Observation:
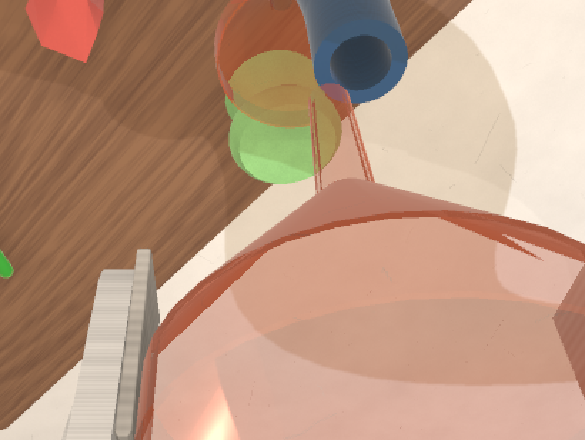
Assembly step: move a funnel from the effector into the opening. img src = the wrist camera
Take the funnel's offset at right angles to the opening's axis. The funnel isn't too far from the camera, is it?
Yes, it is.
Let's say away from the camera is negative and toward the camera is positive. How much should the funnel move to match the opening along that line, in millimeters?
+1.2 mm
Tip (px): (328, 101)
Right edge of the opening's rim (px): (391, 55)
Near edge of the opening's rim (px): (354, 36)
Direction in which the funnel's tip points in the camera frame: [0.00, -0.69, 0.72]
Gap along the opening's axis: 8.3 mm
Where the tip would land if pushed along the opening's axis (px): (324, 78)
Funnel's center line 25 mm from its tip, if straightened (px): (344, 183)
